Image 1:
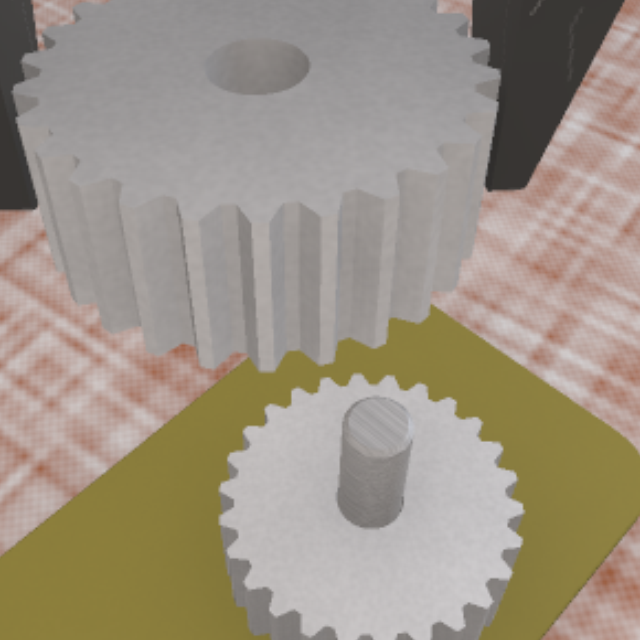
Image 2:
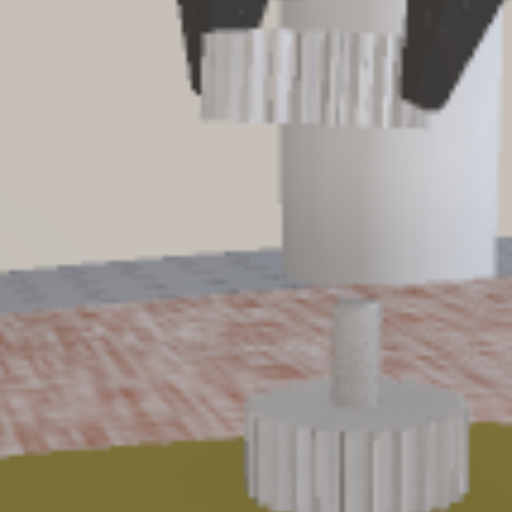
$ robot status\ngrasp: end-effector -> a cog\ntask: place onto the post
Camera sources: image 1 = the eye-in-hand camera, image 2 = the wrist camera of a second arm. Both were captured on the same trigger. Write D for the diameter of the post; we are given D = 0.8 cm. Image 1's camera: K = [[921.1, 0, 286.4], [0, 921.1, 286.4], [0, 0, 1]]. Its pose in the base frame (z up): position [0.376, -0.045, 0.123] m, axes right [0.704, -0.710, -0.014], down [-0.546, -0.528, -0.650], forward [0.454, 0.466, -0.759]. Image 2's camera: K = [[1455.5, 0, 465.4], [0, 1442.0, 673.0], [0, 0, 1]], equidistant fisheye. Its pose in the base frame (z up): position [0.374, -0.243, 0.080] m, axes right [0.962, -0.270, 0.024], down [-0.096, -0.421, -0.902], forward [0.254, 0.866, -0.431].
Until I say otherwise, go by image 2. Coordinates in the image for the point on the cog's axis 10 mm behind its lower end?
(316, 65)

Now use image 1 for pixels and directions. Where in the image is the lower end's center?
(263, 210)

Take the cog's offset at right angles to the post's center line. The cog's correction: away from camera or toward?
Toward the camera.

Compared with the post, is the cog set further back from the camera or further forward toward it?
Further back

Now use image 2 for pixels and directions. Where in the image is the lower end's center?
(313, 124)

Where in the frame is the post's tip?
(357, 301)

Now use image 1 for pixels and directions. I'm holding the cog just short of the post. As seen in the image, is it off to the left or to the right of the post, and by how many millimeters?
To the left, 12 mm

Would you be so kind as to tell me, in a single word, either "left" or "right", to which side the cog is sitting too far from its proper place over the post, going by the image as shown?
left

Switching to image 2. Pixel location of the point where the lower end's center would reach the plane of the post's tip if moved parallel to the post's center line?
(313, 290)

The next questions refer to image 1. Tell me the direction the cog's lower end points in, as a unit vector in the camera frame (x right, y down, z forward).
[0.01, 0.71, 0.71]

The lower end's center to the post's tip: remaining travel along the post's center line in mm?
29 mm

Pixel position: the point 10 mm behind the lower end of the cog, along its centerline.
(259, 117)

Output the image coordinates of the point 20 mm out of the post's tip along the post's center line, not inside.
(391, 308)

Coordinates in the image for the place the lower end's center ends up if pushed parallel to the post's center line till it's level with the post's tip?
(271, 390)

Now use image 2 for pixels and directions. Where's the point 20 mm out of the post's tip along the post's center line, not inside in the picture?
(358, 181)

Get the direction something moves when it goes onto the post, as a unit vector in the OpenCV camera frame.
[-0.02, 0.90, 0.43]

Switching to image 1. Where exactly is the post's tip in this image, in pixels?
(378, 423)

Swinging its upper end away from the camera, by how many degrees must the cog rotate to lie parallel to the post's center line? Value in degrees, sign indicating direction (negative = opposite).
-5

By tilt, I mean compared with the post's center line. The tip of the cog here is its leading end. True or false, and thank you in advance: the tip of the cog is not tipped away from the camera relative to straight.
True

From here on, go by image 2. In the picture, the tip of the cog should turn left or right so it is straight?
right

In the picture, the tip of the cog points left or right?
left
